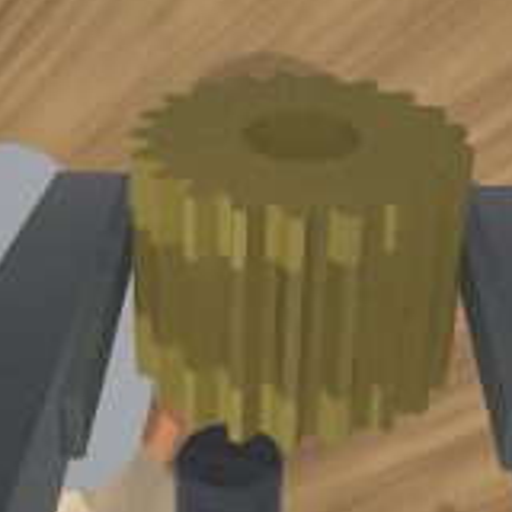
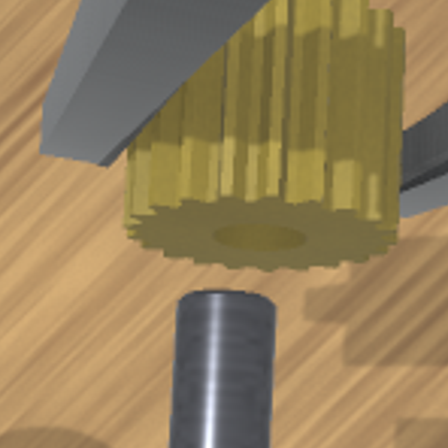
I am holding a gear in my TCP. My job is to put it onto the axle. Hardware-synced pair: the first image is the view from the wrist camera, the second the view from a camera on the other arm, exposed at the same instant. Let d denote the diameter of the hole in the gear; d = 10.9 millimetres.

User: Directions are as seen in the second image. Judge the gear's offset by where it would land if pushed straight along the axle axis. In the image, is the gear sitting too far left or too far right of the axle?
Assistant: Right
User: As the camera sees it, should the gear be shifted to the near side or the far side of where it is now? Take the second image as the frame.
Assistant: the near side
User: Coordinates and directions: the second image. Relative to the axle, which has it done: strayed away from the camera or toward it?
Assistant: away
